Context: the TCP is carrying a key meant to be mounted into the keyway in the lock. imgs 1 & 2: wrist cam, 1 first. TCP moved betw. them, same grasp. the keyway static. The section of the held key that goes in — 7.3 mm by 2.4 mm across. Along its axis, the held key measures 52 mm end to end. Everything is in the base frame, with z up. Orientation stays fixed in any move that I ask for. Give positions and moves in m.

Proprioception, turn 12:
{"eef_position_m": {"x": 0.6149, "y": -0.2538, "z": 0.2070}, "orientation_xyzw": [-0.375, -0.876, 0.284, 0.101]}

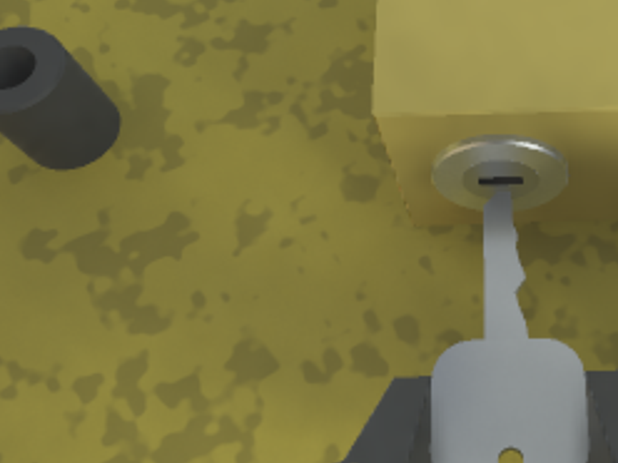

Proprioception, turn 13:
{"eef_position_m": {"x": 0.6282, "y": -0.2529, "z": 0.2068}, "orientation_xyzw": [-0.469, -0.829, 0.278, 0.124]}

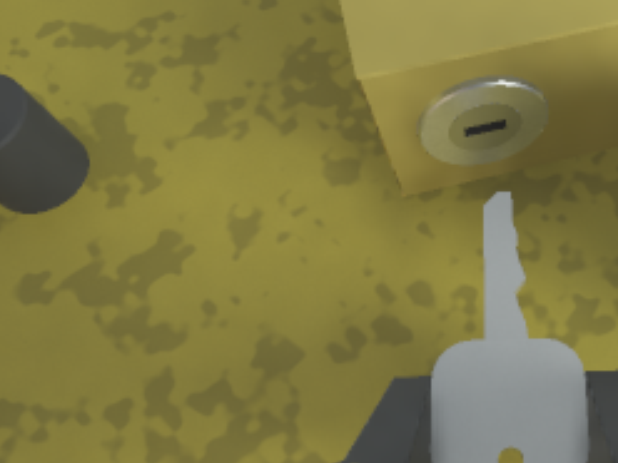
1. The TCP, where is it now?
{"x": 0.6282, "y": -0.2529, "z": 0.2068}
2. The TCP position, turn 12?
{"x": 0.6149, "y": -0.2538, "z": 0.2070}
